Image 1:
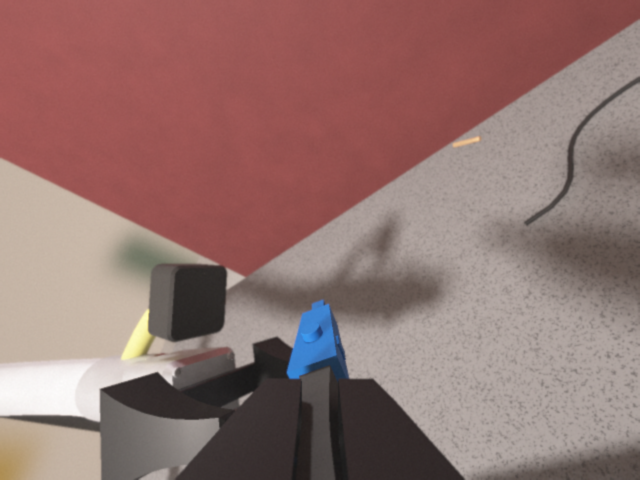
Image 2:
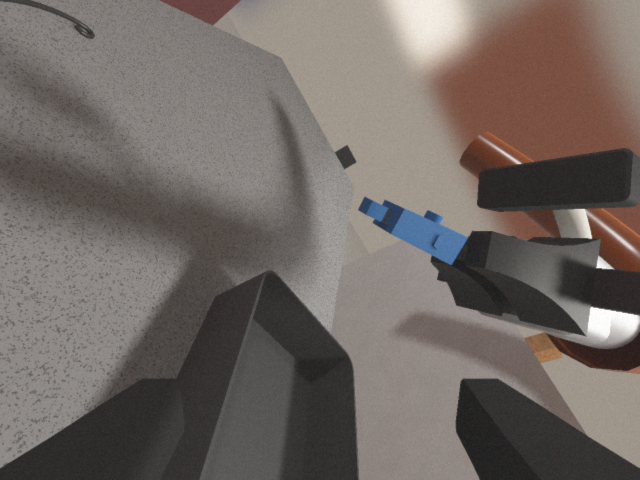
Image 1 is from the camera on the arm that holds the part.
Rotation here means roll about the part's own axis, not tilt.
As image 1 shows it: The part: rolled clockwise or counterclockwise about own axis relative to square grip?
Counterclockwise
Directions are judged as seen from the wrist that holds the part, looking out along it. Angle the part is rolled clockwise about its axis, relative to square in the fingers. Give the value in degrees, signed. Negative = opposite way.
-22
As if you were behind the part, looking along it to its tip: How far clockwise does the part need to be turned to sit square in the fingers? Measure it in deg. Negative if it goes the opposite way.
22
